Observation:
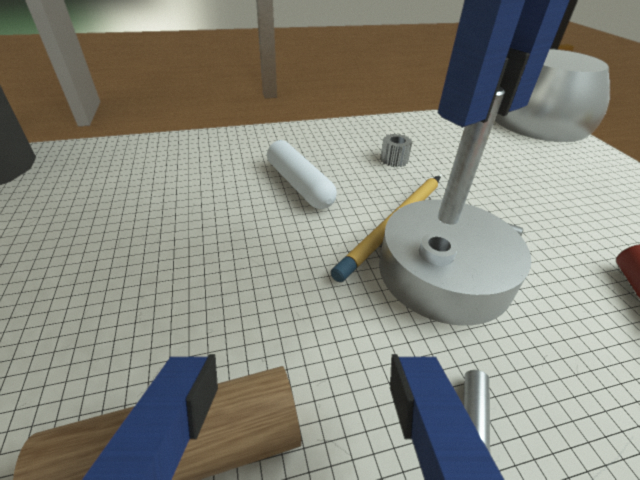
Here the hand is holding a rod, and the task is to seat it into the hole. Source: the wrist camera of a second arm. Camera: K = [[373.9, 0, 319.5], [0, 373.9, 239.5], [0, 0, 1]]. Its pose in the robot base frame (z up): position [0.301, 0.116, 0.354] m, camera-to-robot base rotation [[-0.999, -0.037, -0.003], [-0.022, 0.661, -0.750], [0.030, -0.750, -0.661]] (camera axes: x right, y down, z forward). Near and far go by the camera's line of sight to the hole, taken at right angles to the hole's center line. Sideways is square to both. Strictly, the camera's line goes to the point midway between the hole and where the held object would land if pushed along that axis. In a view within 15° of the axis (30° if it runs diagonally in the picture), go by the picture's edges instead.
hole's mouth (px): (439, 244)
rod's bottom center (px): (447, 218)
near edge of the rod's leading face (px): (446, 224)
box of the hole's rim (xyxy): [428, 236, 451, 251]
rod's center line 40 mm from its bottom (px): (472, 145)
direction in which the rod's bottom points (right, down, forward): [-0.03, 0.75, 0.66]
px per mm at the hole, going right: 2.0
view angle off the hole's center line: 51 degrees
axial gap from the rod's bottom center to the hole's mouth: 16 mm
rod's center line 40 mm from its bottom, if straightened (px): (471, 145)
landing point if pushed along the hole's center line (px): (440, 242)

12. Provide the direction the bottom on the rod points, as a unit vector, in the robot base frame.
[0.00, 0.00, -1.00]

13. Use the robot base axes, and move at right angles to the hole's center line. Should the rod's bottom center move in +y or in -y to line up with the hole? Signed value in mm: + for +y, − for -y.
1

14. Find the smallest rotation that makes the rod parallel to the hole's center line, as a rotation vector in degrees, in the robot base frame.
[0, 0, 0]

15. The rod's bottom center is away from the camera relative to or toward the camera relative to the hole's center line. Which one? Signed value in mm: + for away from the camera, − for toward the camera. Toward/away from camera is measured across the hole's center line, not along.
1

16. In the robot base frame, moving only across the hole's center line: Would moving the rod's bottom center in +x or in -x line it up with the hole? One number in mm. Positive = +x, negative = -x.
0

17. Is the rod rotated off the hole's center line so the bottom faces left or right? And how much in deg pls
0 degrees
